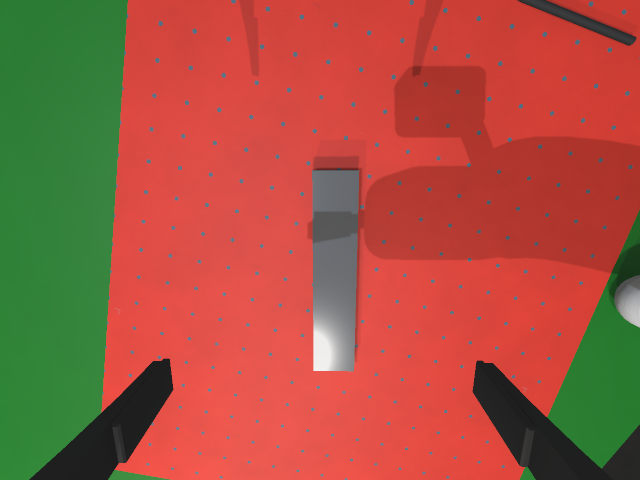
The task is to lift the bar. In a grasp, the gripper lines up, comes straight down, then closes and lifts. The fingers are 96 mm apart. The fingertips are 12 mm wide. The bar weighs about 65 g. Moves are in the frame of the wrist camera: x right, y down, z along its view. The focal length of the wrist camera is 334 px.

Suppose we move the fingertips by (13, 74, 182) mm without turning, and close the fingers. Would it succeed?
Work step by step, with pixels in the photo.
Open fingertips: (280, 375) and (391, 376)
Their height above the table: 5 mm
Way in: clear.
Between the pads: nothing. They close 5 mm to the side of it.
Answer: No.

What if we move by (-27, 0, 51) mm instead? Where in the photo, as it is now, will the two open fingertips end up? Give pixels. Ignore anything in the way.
(163, 330) and (366, 331)

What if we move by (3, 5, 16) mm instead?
(200, 369) and (462, 371)

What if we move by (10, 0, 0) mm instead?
(204, 373) and (506, 375)
